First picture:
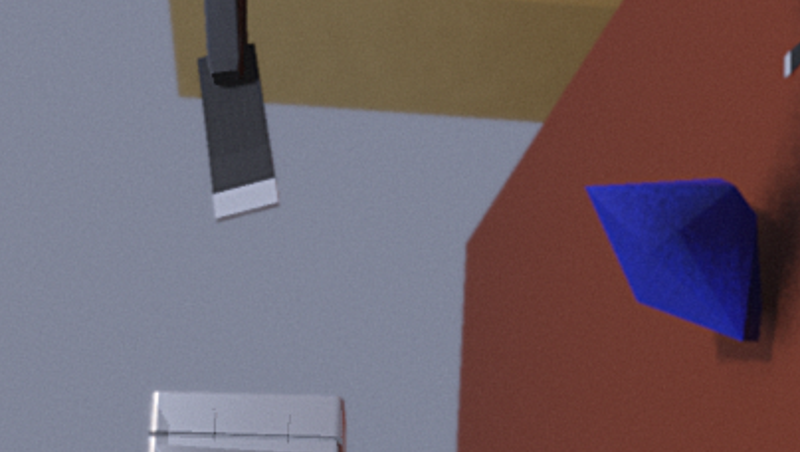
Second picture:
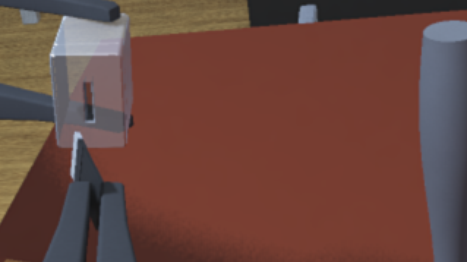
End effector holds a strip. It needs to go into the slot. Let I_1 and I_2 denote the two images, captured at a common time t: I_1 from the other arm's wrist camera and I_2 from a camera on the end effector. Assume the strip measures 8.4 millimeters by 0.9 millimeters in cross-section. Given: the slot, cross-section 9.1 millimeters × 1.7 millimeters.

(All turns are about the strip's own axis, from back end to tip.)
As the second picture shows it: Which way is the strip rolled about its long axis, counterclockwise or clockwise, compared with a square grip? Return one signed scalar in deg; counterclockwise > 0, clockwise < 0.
-5
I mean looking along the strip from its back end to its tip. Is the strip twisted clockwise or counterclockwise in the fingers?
clockwise
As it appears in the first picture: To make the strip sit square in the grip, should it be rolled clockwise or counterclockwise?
clockwise
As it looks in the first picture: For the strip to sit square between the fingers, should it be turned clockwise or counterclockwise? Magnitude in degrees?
clockwise, 5 degrees
